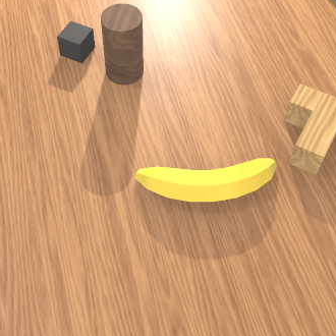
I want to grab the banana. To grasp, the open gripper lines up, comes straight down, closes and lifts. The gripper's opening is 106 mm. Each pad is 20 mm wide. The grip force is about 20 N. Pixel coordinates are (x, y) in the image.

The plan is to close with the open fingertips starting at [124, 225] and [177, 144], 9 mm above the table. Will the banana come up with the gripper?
Yes.
